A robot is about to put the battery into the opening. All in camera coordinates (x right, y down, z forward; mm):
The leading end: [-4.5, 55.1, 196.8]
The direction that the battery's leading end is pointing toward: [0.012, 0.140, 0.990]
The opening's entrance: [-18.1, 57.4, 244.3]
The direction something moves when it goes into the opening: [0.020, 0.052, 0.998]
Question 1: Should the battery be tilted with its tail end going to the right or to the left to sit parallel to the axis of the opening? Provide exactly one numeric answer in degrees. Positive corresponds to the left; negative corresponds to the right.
0
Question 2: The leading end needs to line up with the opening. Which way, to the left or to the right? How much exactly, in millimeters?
14.5 mm left
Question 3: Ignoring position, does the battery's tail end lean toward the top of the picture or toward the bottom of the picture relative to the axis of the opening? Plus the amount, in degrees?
5° up
